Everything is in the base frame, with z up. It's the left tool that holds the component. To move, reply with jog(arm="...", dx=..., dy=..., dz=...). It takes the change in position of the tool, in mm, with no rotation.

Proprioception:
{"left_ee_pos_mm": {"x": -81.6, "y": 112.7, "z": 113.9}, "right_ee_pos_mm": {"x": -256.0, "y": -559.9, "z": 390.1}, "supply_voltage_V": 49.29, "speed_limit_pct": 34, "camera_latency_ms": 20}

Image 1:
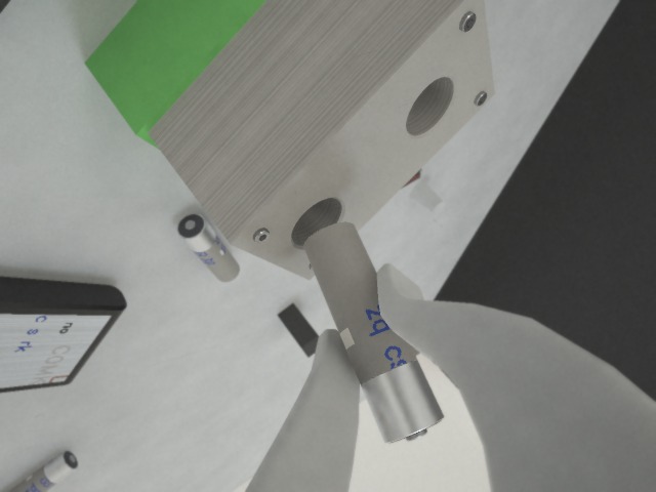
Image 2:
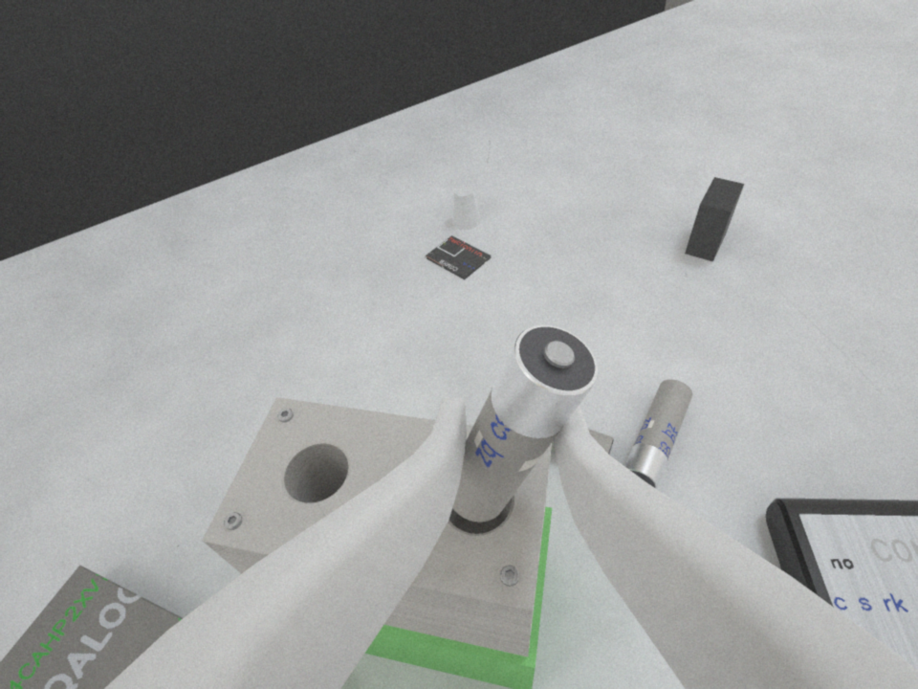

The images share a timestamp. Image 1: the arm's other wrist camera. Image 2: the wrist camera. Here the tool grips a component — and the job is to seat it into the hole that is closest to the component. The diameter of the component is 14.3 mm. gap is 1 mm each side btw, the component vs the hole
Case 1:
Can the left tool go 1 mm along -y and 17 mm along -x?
jog(arm="left", dx=-17.0, dy=-1.0, dz=0.0)
